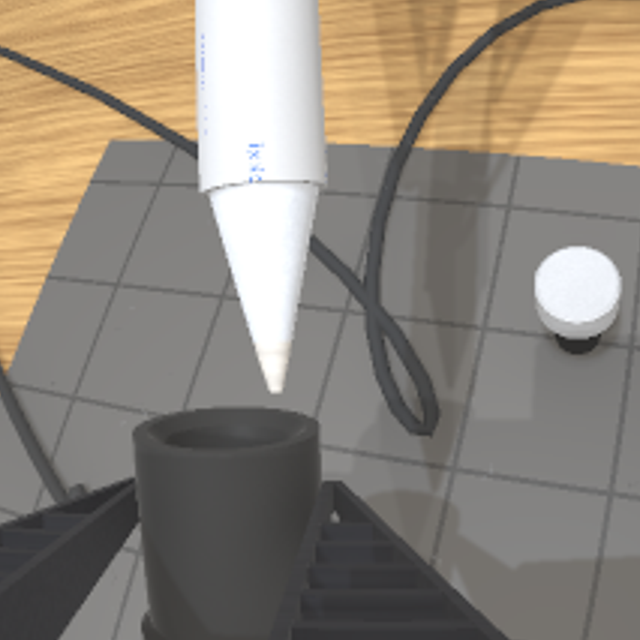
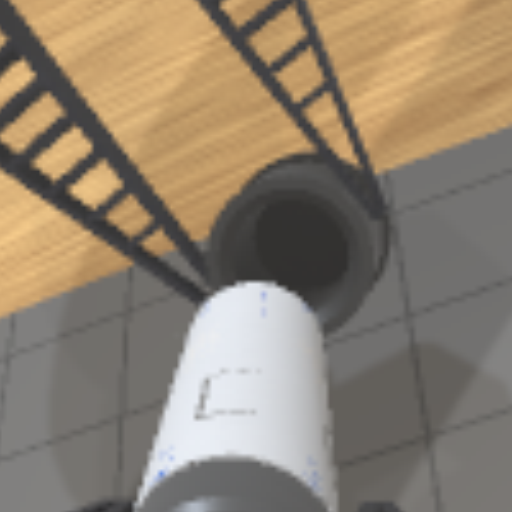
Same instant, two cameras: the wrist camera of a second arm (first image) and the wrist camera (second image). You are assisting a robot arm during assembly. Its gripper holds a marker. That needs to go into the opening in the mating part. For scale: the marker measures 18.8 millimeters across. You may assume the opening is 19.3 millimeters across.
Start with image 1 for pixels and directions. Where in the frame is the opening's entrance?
[226, 427]

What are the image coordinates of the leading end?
[276, 391]

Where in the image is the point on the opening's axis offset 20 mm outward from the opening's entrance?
[221, 289]

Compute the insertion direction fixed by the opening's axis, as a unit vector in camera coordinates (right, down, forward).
[0.00, 0.99, 0.15]

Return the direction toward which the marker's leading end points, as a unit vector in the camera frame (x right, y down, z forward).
[0.06, 1.00, 0.06]

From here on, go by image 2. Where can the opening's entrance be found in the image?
[289, 260]

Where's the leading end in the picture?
[260, 304]

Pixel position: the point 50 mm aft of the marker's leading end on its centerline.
[251, 389]

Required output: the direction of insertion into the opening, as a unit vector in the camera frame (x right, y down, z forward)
[-0.05, -0.17, 0.98]

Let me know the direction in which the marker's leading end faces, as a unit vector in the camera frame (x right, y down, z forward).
[-0.15, -0.21, 0.97]

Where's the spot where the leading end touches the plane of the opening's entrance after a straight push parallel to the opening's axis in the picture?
[264, 299]

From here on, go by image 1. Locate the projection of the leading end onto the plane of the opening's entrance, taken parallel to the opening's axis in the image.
[277, 424]

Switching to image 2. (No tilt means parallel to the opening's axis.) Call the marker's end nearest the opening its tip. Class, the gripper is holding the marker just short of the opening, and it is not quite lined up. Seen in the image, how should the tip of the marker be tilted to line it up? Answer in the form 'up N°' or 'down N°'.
down 2°

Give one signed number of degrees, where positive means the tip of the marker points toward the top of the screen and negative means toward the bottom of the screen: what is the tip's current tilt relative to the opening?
2

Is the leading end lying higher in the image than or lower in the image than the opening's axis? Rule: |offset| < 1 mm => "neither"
Lower

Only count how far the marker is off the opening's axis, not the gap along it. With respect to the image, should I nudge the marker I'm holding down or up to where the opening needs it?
up

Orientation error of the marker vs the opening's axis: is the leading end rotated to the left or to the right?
Left

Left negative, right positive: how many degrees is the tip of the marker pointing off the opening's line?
-6°
